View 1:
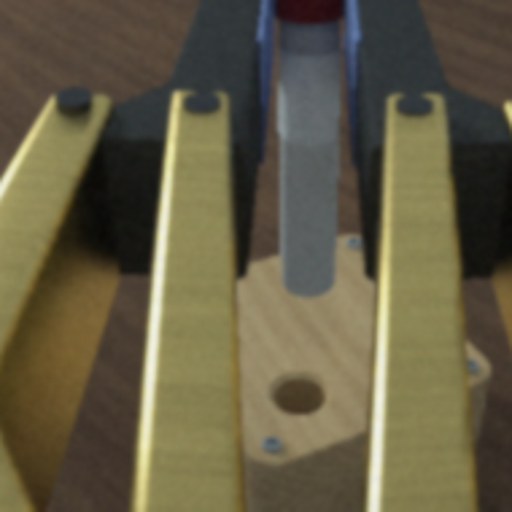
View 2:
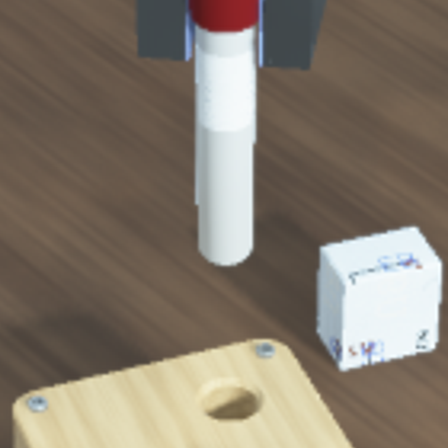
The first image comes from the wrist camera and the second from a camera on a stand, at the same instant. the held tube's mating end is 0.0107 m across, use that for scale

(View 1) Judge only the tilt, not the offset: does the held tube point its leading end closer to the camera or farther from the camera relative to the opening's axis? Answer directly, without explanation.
Closer
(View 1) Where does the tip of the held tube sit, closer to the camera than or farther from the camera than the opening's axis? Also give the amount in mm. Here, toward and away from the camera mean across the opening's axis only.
2.6 mm closer
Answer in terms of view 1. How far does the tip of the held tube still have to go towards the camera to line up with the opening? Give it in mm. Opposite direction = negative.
-2.6
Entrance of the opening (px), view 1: (299, 393)
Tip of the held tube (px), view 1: (308, 283)
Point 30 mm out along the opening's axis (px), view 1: (300, 298)
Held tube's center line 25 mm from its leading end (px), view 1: (308, 175)
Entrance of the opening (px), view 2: (230, 399)
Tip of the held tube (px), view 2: (225, 248)
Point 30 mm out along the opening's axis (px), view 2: (231, 282)
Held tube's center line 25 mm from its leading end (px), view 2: (225, 150)
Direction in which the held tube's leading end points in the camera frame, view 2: [-0.02, 0.64, 0.77]
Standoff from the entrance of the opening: 36.4 mm
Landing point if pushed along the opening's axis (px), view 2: (224, 390)
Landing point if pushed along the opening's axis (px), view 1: (306, 401)
